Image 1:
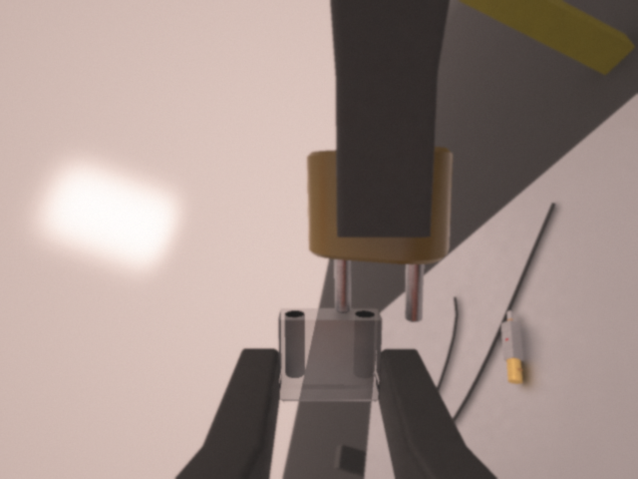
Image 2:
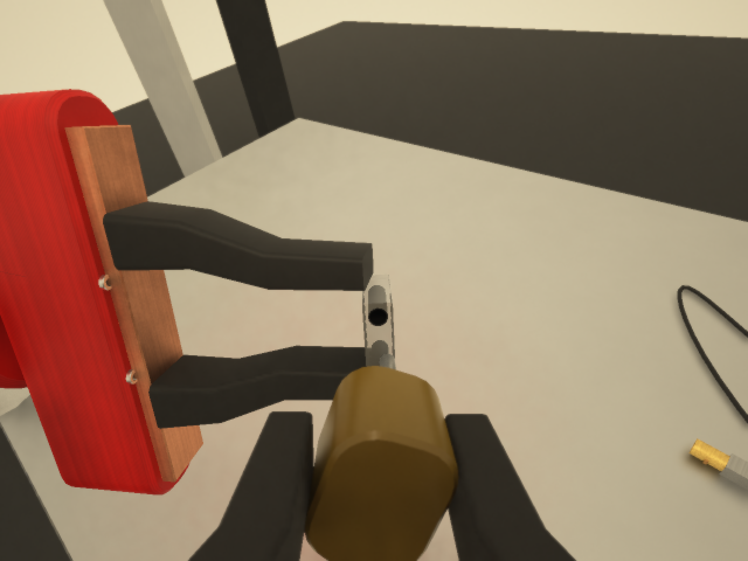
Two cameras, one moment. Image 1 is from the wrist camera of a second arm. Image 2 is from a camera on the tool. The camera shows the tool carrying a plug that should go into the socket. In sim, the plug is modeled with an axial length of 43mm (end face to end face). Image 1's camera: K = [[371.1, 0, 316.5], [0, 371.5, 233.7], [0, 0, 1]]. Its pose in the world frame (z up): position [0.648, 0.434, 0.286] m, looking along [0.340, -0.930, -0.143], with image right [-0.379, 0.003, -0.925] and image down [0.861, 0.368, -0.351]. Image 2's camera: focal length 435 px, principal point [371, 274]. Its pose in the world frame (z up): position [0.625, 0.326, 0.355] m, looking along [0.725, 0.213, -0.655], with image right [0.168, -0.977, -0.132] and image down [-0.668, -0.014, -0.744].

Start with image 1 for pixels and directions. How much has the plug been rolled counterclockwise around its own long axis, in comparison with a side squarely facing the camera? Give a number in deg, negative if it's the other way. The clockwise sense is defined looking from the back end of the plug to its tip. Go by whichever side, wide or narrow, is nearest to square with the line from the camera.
-12.9
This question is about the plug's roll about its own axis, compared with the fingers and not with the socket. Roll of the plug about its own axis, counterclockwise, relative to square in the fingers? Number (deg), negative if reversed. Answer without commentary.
-17.8
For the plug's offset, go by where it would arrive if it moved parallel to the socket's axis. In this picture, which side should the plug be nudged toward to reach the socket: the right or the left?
It should be nudged toward the left.
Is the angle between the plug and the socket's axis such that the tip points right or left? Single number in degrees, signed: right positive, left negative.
1.2
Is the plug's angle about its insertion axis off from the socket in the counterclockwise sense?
No.
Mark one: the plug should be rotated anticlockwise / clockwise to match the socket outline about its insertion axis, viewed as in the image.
anticlockwise
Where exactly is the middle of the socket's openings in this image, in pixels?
[329, 314]
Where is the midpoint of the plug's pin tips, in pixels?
[376, 315]
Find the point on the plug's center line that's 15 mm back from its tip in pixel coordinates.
[377, 260]
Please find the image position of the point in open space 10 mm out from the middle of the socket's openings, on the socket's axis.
[330, 278]
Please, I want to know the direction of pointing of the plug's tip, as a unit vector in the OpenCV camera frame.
[0.02, 0.99, 0.16]
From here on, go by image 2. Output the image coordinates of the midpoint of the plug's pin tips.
[376, 387]
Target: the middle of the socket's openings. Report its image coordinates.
[379, 348]
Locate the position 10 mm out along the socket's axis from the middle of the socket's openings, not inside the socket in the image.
[380, 367]
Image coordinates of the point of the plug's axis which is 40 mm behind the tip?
[379, 499]
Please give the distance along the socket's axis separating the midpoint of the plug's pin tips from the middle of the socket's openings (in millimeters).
0.4 mm
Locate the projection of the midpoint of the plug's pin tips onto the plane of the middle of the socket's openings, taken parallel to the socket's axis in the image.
[376, 386]
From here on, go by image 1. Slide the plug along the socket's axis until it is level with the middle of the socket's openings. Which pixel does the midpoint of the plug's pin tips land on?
[376, 316]
